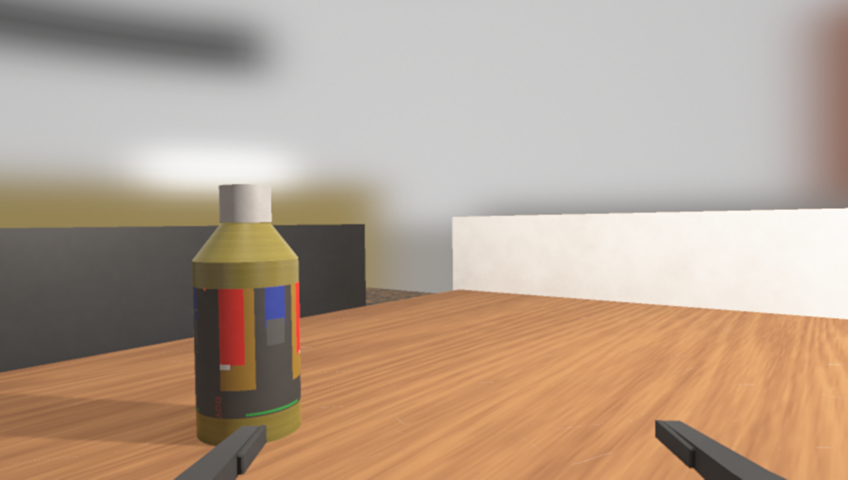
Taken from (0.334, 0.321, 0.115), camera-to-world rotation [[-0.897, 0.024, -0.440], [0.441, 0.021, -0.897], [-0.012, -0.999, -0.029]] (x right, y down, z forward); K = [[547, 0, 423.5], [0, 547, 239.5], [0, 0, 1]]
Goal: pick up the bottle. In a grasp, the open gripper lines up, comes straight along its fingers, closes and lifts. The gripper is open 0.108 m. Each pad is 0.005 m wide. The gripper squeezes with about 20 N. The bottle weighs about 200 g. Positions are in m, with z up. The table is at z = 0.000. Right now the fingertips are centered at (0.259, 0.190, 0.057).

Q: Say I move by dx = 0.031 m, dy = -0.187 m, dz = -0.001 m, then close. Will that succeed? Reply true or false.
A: true

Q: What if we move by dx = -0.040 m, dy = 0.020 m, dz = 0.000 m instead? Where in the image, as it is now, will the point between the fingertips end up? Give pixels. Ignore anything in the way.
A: (622, 429)

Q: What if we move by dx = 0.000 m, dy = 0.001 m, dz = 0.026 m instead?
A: (461, 336)

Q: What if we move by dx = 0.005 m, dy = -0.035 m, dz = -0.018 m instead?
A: (395, 451)

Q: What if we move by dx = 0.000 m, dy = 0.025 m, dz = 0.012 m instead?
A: (513, 417)

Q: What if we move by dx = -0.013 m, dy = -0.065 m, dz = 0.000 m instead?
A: (407, 370)
